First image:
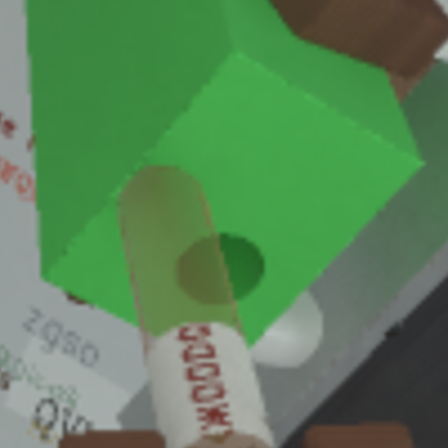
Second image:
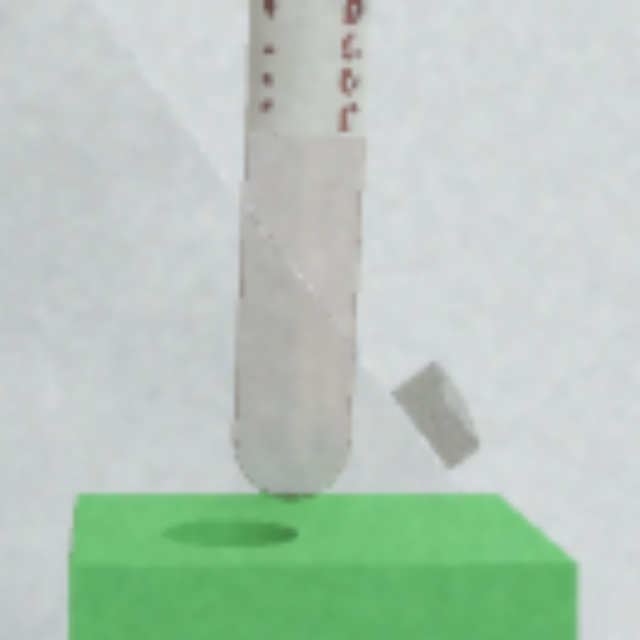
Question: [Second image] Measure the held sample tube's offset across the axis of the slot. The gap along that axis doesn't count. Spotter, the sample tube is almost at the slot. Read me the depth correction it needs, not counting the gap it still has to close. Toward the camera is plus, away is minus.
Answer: +14.4 mm
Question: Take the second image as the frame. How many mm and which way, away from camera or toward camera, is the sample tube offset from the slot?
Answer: 14.4 mm away from the camera.
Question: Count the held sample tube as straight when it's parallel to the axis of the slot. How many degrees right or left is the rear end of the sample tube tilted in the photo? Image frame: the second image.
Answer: 2° right.
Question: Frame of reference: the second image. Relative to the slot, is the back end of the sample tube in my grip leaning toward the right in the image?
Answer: Yes
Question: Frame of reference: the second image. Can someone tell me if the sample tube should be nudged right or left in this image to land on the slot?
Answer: It should be nudged left.
